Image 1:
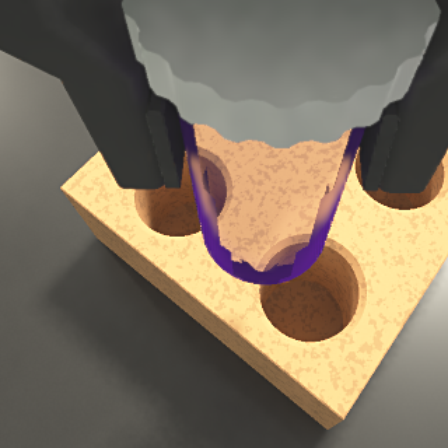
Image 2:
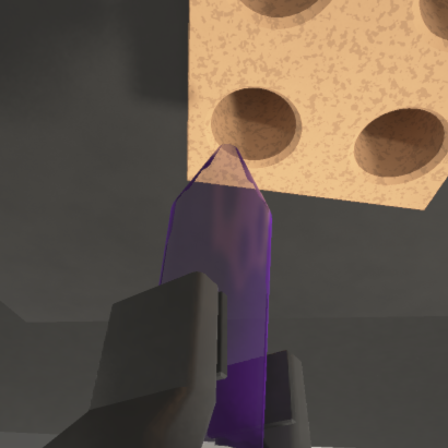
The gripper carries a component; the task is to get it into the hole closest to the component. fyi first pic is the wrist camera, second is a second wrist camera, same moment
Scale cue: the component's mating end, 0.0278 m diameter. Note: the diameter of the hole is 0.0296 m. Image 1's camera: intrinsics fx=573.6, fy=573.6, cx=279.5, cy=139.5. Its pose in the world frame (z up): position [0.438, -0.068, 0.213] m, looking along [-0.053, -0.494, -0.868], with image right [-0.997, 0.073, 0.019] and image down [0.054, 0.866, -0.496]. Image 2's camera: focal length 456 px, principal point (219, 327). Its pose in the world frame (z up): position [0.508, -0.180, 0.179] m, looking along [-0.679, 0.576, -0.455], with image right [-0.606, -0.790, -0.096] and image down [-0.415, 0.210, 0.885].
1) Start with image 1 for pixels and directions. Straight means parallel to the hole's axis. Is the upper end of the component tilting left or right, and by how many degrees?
Right, 2 degrees
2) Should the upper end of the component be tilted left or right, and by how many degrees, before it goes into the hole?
Left, 2 degrees
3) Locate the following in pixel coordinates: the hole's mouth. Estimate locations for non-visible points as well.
(309, 288)
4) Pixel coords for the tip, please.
(262, 258)
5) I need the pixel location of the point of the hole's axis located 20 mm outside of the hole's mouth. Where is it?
(314, 267)
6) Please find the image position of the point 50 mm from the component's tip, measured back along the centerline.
(268, 169)
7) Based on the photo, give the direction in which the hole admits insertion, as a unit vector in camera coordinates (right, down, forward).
[-0.02, 0.50, 0.87]
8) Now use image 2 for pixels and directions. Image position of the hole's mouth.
(252, 130)
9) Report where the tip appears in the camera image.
(227, 153)
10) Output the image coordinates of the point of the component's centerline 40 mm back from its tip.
(216, 265)
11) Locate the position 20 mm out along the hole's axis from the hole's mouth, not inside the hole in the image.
(248, 173)
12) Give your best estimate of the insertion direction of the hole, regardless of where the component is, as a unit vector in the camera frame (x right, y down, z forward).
[0.10, -0.89, 0.45]
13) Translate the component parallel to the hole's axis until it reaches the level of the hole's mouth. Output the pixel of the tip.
(234, 98)
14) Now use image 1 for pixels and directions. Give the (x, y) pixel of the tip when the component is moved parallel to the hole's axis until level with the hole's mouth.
(263, 284)
